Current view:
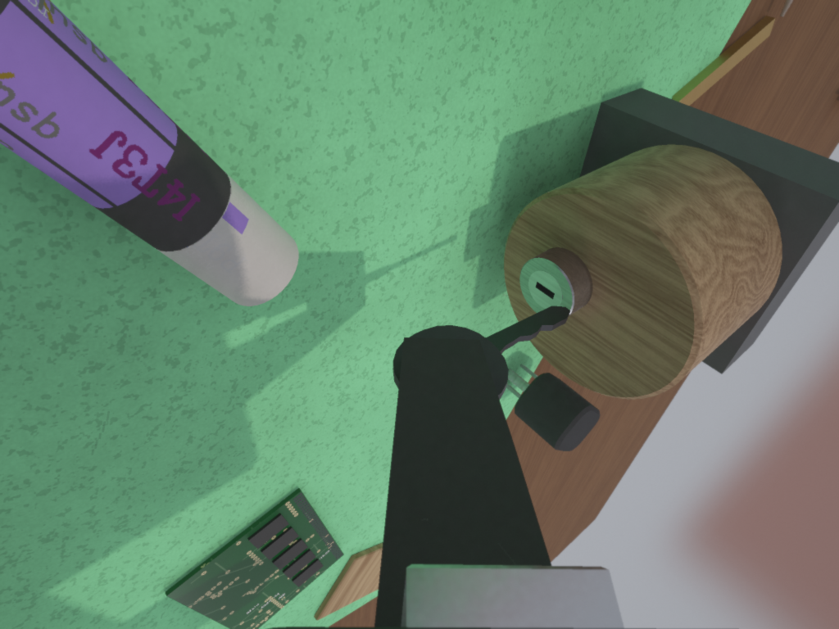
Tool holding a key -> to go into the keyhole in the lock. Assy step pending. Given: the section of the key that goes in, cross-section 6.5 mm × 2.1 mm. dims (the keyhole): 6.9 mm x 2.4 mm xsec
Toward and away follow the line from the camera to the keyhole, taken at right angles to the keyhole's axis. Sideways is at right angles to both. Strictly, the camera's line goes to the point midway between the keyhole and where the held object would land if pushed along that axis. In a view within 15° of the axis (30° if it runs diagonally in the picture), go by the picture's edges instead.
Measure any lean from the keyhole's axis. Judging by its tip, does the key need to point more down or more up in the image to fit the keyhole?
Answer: up
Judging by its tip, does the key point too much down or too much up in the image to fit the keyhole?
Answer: down
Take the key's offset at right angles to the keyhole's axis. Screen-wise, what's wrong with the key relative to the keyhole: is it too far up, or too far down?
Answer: It's too far down on the screen.
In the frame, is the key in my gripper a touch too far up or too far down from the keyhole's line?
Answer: down
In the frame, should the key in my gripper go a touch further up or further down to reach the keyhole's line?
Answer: up
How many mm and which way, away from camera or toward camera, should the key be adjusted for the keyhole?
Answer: 7.5 mm away from the camera.
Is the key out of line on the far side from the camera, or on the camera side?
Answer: On the camera side, 7.5 mm.
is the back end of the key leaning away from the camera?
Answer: yes
